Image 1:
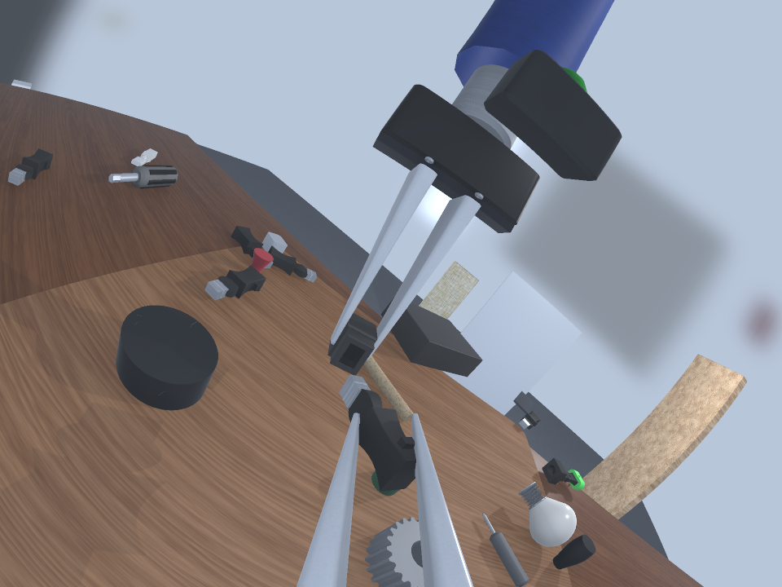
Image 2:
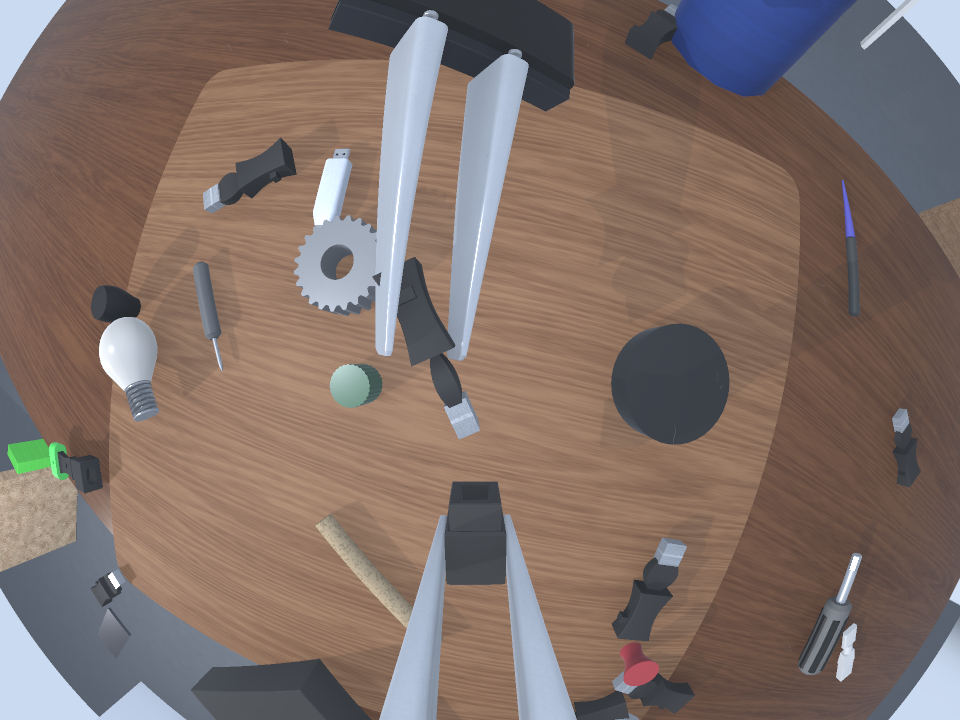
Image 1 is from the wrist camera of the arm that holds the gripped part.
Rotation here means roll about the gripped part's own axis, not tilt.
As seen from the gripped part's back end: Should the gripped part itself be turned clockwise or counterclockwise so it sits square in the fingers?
counterclockwise
